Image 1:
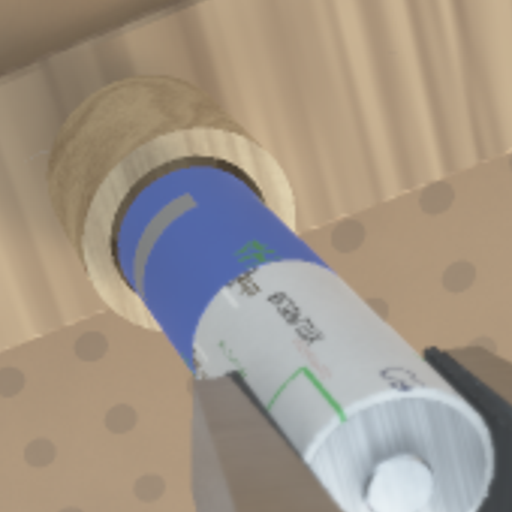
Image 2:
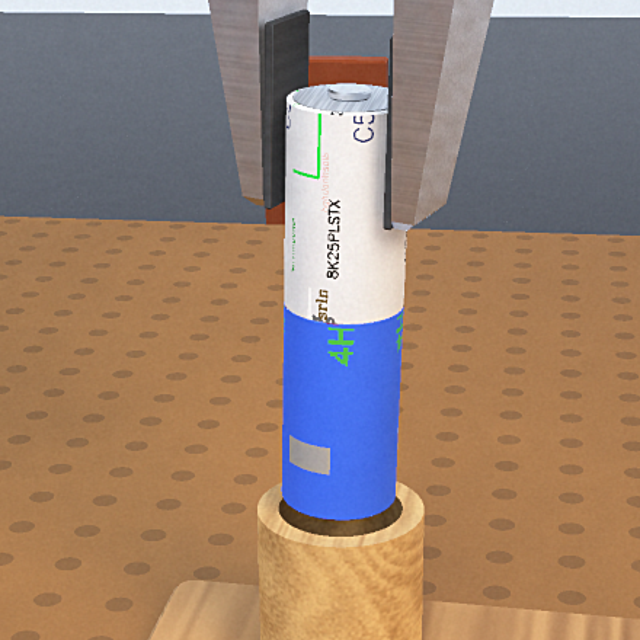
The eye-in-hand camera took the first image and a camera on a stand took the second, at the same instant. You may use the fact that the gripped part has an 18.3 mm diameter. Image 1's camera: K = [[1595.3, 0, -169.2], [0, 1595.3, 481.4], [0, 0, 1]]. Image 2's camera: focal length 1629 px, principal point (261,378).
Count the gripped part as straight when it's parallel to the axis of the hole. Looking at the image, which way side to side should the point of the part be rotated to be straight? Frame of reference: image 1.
Right
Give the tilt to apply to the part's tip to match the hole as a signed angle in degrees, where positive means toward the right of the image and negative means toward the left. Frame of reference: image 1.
+1.9°
